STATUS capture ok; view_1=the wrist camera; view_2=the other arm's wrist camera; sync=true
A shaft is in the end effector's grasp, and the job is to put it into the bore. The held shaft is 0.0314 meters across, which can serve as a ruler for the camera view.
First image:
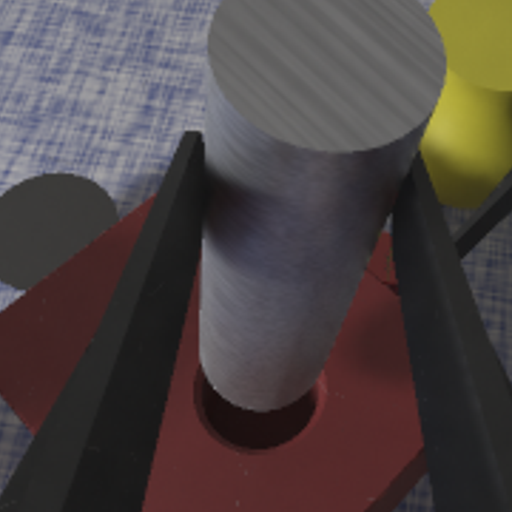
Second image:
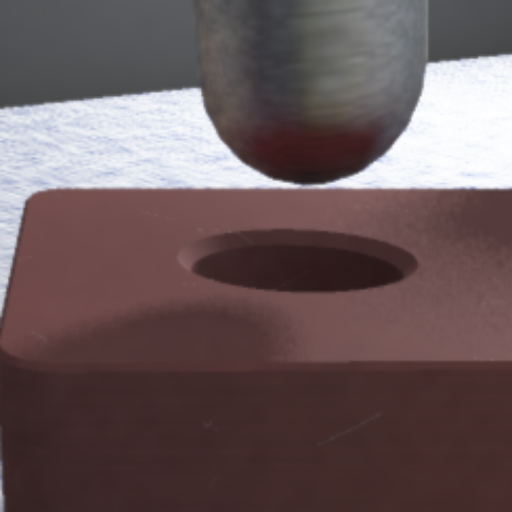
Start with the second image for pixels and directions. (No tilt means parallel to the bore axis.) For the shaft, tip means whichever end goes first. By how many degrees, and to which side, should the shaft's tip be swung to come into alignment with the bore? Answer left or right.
5.6 degrees, left
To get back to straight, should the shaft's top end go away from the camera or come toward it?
Away
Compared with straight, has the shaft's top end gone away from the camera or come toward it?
Toward
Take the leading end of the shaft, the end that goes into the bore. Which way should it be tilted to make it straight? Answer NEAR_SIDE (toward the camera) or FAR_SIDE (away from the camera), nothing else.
NEAR_SIDE
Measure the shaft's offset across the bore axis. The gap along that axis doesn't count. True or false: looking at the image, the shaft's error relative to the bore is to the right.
True
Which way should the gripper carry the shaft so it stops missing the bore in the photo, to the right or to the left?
It should carry it to the left.
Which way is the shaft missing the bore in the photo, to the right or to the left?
It's missing it to the right.
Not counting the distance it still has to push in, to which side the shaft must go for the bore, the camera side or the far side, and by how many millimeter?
To the far side, 1.4 mm.
